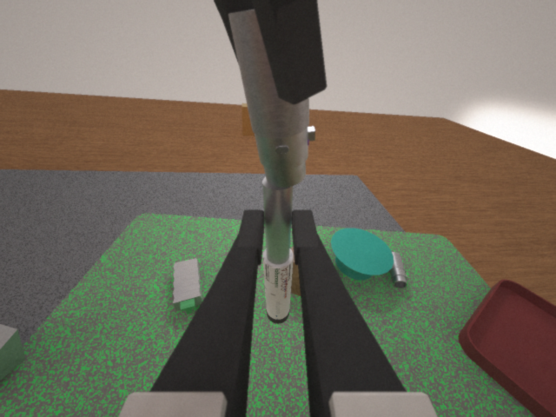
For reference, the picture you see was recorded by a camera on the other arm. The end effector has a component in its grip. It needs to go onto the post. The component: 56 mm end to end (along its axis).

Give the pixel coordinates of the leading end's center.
[285, 175]

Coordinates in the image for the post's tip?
[277, 181]

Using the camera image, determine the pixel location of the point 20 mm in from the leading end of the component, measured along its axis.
[281, 133]

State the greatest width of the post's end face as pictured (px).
31 px

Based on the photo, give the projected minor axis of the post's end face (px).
16 px

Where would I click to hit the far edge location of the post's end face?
[278, 173]

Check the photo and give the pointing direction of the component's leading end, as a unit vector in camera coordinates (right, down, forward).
[0.11, 0.70, 0.70]

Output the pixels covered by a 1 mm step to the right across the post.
2.2

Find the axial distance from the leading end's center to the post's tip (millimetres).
2.3 mm

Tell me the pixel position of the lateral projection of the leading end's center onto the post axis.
[277, 177]

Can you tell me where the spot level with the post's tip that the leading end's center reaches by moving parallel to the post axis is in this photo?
[285, 179]

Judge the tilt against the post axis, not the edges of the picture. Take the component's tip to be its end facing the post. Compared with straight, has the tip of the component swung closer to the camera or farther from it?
farther

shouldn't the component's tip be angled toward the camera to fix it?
yes

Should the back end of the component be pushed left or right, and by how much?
Right, 6°

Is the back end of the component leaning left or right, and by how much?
Left, 6°

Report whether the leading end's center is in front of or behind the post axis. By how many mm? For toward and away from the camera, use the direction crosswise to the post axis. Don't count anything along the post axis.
behind, 2.1 mm
